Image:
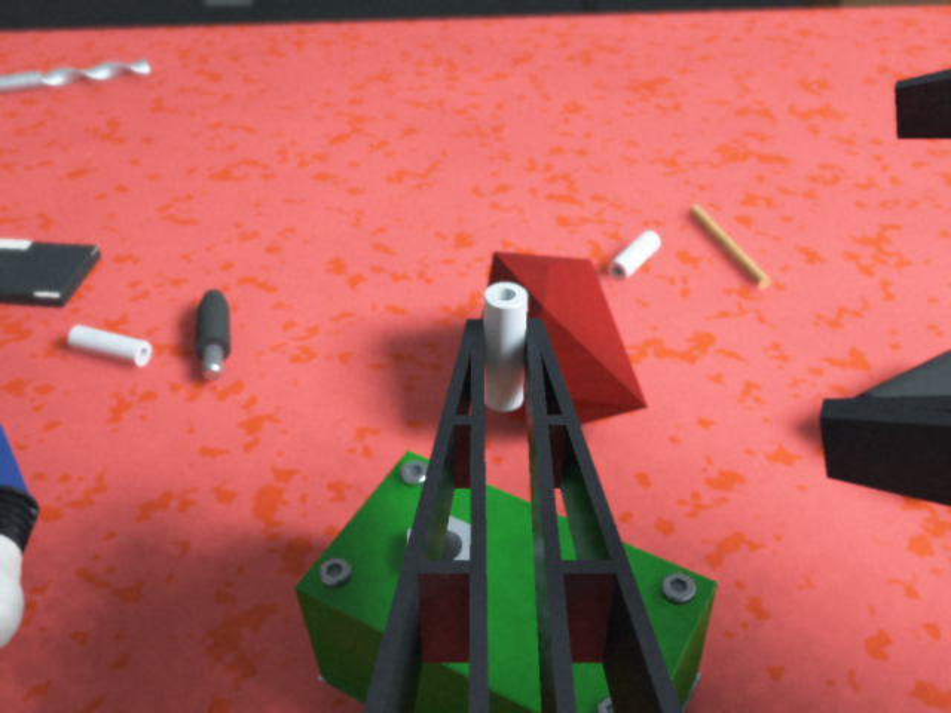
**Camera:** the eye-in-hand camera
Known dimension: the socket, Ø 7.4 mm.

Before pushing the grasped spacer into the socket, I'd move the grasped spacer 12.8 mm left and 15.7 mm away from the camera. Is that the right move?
No. That move goes the wrong way. Tilt the grasped spacer's rear end 2.7° left and 3.4° toward the camera, pivoting on its leading end. Shift the grasped spacer 12.8 mm left and 15.7 mm toward the camera. Then push it straight in.
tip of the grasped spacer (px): (503, 397)
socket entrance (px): (442, 545)
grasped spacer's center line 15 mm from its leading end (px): (504, 332)
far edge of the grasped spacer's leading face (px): (501, 384)
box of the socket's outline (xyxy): [422, 529, 462, 562]
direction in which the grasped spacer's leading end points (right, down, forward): [0.00, 0.77, 0.64]
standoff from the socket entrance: 21.4 mm
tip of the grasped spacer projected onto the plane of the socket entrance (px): (505, 474)
